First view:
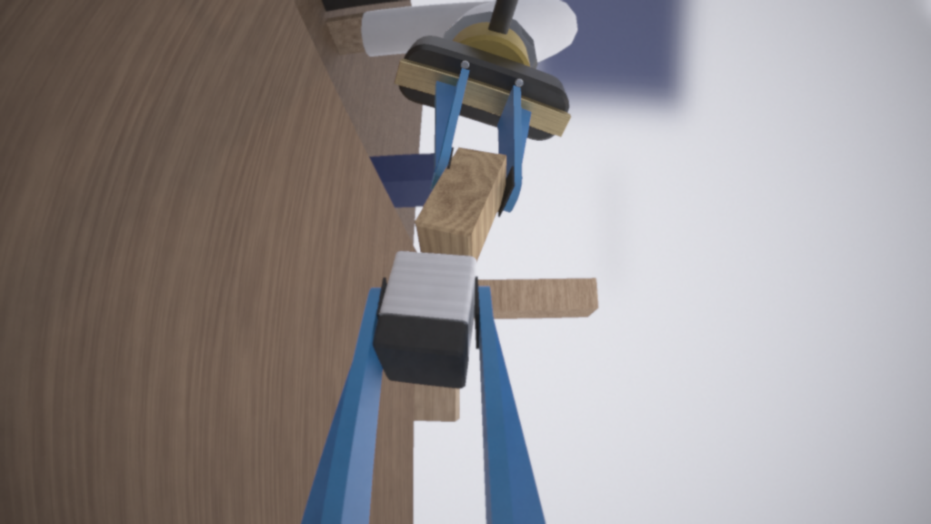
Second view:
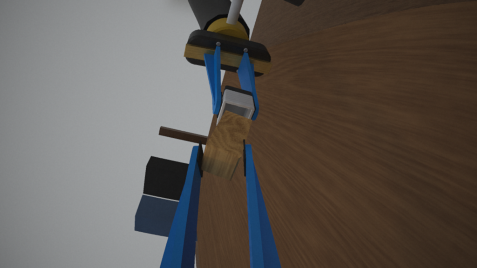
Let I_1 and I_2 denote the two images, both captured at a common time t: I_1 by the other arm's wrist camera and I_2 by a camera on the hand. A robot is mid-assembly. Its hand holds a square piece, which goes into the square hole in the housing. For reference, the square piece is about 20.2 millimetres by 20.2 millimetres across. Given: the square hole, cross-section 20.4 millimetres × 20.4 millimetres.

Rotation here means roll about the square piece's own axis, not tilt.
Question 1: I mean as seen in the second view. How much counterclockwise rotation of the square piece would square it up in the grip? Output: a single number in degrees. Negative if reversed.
19
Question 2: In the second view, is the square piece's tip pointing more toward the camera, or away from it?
away
